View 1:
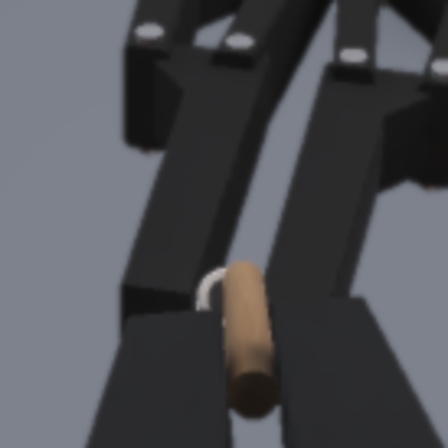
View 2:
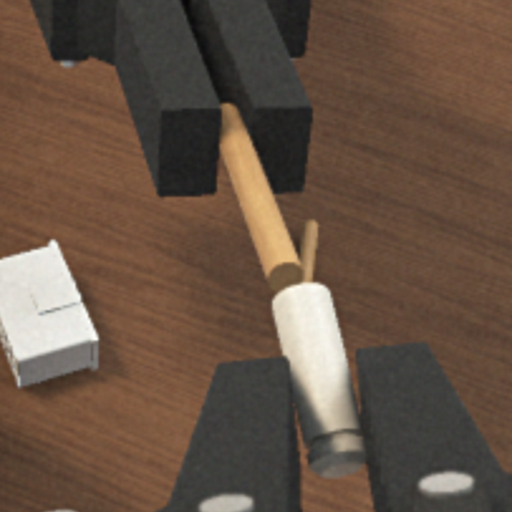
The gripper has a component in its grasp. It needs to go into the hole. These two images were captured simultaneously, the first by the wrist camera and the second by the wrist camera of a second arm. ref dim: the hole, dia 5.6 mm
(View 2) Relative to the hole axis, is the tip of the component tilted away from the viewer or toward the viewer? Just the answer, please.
toward

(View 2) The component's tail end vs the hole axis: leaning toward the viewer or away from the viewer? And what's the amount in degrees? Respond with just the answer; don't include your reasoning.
28° away

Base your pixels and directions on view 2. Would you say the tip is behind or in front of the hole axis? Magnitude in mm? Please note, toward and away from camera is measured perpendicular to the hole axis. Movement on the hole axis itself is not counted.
2 mm in front

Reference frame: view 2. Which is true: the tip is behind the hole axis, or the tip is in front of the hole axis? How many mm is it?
2 mm in front

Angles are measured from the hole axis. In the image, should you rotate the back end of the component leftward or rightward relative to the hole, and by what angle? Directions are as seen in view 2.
Rightward, 5°

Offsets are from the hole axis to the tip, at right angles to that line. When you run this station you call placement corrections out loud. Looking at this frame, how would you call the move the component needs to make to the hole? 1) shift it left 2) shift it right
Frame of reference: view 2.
2

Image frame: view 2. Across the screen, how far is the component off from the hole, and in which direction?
1 mm to the left
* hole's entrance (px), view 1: (229, 297)
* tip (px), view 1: (243, 280)
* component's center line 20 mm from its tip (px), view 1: (246, 321)
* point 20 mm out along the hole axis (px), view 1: (235, 254)
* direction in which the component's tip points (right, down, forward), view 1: [-0.01, -0.28, 0.96]
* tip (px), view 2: (286, 277)
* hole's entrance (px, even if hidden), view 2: (300, 296)
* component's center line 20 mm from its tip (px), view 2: (257, 203)
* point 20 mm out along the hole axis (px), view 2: (270, 173)
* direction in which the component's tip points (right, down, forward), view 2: [0.23, 0.62, -0.75]
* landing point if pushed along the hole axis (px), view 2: (289, 292)
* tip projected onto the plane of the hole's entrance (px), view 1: (242, 285)

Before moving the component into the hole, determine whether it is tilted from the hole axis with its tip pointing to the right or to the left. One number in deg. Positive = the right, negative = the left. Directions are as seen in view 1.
+1
